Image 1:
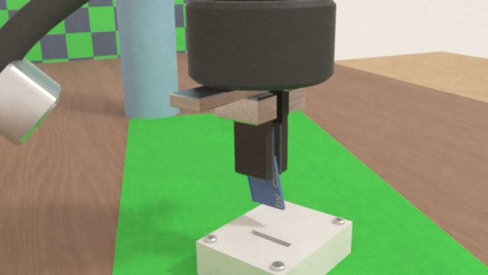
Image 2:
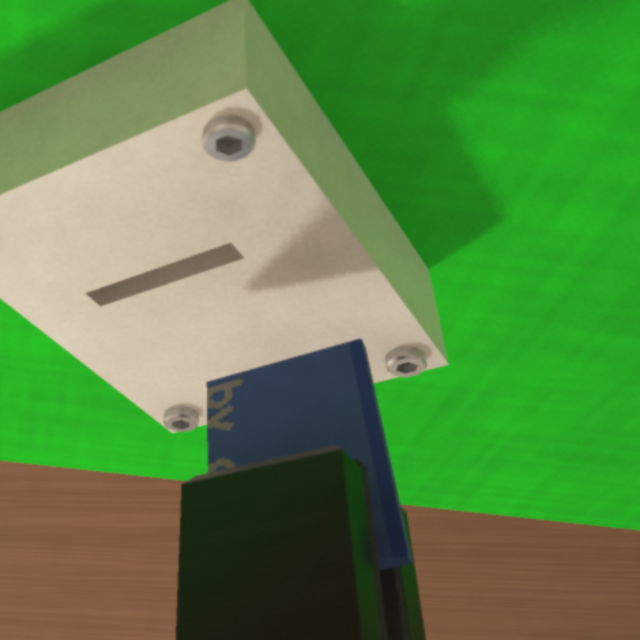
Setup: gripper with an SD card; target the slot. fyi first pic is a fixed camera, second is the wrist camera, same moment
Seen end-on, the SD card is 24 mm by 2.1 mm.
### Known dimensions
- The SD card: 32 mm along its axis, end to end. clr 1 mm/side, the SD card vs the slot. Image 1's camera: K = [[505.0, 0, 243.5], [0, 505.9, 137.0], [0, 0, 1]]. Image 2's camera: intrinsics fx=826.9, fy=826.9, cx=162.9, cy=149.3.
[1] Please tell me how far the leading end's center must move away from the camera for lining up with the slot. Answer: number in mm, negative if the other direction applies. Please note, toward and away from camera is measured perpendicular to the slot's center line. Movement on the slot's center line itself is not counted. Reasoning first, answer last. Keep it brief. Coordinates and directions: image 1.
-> Image 1: leading end at (268, 205), slot at (269, 238)
Image 2: leading end at (284, 363), slot at (162, 276)
Let g be the gap along the axis, d the offset away from image 1's camera, and s the offset to the right in image 1
s ≈ -0.6 mm
In image 1 it looks 18.3 mm out along the axis: 0.88 g + 0.48 d = 18.3
In image 2 it looks 18.8 mm across the axis (right is positive): 0.95 d - 0.32 s = 18.8
Solving: g = 10.1 mm, d = 19.6 mm
Final answer: -19.6
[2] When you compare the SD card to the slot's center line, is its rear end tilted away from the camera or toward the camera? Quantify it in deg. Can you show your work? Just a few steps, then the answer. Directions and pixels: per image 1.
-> If it were straight, the SD card would be seen about 65° from end-on
It's seen about 63° from end-on
Its rear end leans 65 - 63 = 2° toward the camera, so its leading end points away from the camera
Final answer: Toward, 2°
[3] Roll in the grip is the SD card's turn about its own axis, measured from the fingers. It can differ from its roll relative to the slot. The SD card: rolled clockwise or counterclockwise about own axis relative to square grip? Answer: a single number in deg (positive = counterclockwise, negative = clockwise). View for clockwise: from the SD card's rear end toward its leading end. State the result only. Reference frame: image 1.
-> -8
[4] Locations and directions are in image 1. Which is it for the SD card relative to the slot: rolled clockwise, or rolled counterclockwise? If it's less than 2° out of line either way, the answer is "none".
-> Clockwise
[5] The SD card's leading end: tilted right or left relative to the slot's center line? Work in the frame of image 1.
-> Right
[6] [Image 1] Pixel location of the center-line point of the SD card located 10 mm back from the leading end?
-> (265, 189)
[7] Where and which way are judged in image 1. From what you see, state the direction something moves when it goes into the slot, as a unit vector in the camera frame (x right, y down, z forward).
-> [0.02, 0.95, 0.30]
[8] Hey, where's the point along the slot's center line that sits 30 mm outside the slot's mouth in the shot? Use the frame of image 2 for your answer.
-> (149, 470)
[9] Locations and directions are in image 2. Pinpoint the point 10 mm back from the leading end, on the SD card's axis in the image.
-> (290, 420)
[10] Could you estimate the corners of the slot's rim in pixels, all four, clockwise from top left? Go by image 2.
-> (85, 293), (230, 242), (244, 258), (100, 306)
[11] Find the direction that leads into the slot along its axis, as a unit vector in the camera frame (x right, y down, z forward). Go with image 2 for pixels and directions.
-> [0.05, -0.71, 0.71]
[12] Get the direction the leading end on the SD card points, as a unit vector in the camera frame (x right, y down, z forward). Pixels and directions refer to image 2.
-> [0.03, -0.57, 0.82]
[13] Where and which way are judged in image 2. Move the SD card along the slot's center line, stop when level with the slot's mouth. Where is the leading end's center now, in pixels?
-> (281, 306)
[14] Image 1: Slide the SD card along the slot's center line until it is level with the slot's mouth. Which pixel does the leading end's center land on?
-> (268, 221)
